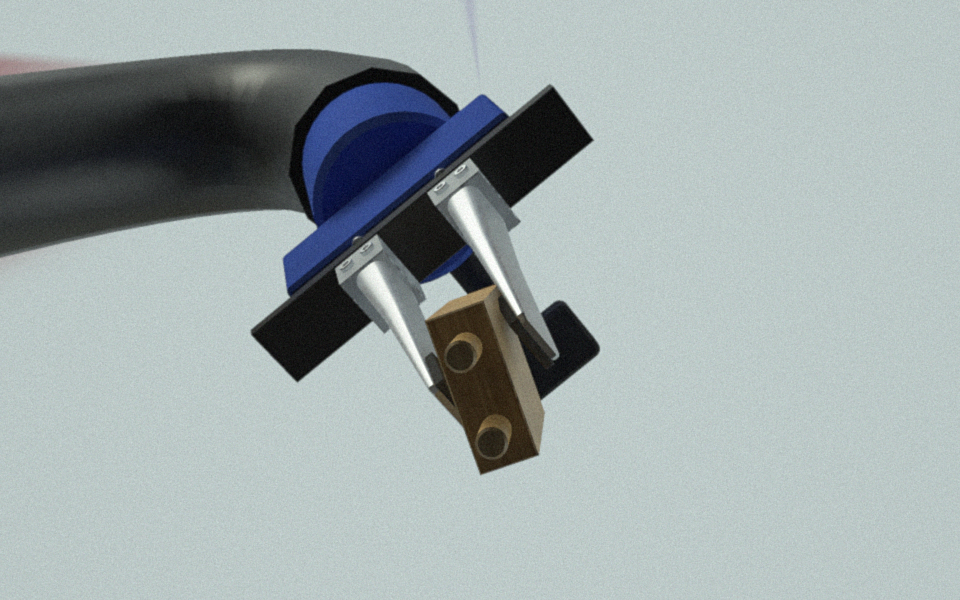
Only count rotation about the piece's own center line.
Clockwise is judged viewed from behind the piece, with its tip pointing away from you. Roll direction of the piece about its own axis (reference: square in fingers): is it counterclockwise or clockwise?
Counterclockwise
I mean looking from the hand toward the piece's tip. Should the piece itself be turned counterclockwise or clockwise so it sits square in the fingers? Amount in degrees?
Clockwise, 19 deg
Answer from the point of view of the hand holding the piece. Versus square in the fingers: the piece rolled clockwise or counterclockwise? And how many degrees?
Counterclockwise, 19 deg
